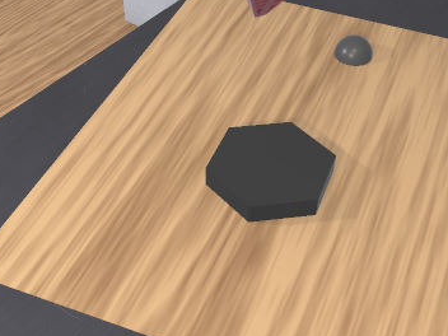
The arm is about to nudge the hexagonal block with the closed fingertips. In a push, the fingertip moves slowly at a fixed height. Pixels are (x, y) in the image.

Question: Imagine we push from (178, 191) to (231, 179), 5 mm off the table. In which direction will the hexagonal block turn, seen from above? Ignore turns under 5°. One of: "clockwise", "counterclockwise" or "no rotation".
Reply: no rotation
